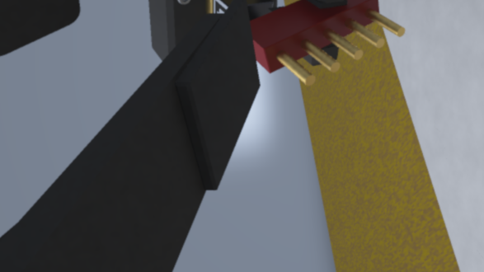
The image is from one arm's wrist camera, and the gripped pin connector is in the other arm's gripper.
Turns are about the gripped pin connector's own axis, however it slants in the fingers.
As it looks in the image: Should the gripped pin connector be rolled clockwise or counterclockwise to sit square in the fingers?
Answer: Clockwise
